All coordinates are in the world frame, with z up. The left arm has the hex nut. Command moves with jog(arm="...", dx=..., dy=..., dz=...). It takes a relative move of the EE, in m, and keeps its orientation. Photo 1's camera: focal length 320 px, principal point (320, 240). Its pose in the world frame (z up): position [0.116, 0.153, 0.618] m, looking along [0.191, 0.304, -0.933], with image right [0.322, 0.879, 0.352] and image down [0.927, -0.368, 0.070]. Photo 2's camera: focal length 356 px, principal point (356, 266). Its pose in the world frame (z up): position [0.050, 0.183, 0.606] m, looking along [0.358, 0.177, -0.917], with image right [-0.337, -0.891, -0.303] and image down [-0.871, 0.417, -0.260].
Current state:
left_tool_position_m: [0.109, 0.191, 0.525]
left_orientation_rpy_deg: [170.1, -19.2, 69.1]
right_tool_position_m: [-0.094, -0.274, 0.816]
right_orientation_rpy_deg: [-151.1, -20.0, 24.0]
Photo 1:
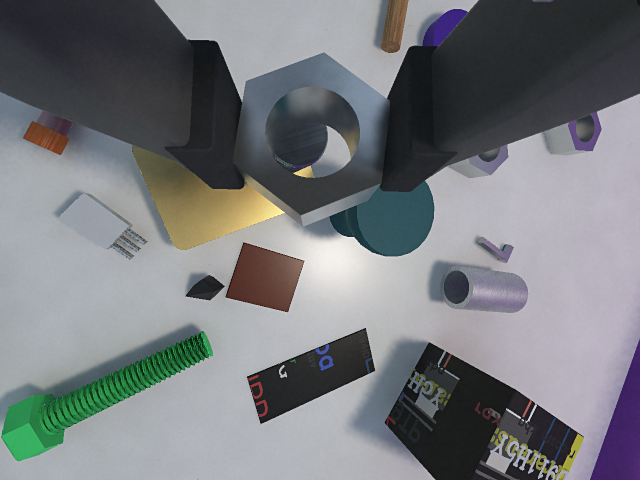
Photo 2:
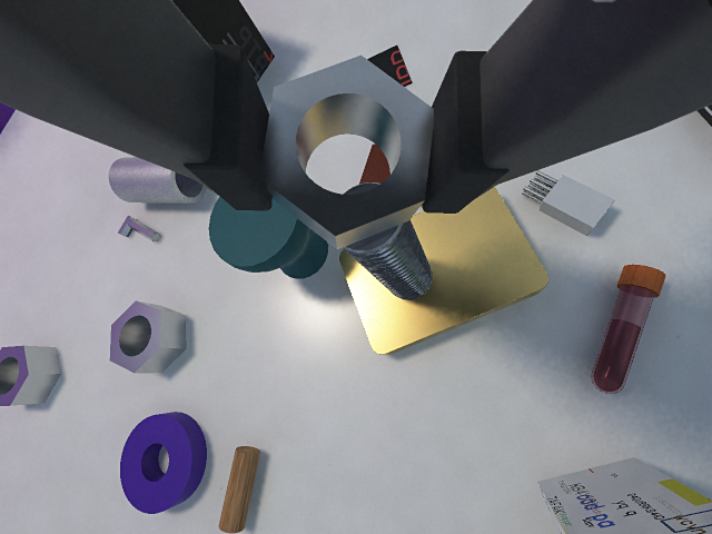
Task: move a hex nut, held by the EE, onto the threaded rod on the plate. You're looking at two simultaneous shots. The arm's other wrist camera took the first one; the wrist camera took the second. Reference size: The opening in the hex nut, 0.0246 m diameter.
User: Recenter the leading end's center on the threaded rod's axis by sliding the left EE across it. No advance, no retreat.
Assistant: jog(arm="left", dx=-0.010, dy=0.001, dz=0.000)
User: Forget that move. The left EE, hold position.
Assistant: jog(arm="left", dx=0.000, dy=0.000, dz=0.000)
